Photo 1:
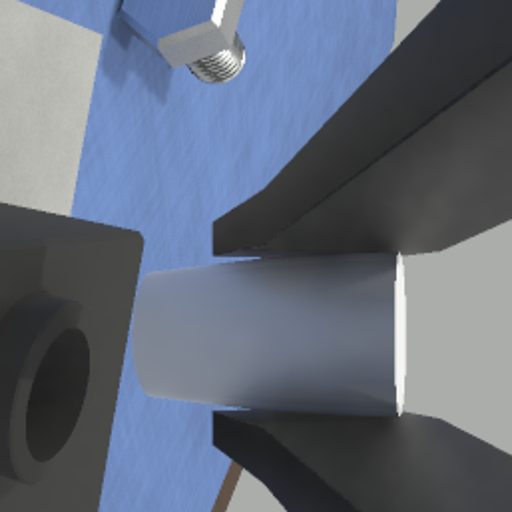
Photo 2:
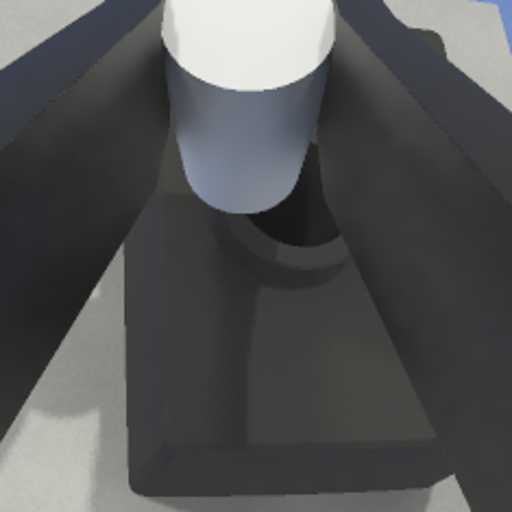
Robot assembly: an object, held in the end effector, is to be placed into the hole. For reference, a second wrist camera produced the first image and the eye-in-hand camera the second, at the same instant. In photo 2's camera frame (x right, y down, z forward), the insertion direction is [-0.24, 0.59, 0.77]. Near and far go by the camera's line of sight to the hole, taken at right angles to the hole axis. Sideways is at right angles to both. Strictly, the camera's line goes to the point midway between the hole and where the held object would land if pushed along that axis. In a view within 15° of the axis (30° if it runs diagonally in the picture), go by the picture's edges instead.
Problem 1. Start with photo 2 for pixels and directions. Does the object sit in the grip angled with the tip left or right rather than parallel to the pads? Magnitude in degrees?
0°
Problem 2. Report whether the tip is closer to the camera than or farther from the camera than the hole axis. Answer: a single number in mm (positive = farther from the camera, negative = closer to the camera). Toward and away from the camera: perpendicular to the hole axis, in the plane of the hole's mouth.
-10.1
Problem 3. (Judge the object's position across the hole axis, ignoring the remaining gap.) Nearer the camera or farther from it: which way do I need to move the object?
Farther from it.
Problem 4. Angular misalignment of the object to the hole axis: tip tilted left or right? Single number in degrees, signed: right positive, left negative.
12
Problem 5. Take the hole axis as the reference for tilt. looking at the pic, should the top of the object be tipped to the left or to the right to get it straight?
right
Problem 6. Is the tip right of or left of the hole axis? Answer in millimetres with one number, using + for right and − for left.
-9.4
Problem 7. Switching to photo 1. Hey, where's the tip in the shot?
(153, 334)
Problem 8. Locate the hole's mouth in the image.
(59, 395)
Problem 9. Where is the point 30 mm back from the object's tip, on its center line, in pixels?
(377, 334)
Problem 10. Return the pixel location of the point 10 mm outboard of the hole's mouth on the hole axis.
(121, 412)
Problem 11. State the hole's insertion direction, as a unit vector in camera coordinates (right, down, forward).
[-0.94, -0.23, 0.27]
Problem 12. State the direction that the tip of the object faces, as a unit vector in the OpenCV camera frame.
[-0.96, 0.01, 0.28]
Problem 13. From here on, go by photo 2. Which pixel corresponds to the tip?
(242, 163)
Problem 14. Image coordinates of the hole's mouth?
(296, 190)
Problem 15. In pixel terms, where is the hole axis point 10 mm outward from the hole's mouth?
(315, 159)
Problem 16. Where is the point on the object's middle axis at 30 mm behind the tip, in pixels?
(247, 34)
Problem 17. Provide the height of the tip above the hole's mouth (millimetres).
14.1 mm
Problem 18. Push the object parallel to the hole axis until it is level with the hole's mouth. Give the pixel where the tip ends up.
(219, 207)
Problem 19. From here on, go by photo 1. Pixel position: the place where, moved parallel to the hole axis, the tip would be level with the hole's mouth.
(61, 311)
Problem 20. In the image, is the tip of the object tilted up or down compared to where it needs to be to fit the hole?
down
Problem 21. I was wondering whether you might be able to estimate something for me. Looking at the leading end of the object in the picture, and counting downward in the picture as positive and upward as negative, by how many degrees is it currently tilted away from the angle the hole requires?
+13°
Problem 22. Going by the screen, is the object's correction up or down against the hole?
The correction is down on the screen.
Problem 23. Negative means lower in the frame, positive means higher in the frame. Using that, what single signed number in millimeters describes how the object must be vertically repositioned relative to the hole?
-11.7 mm
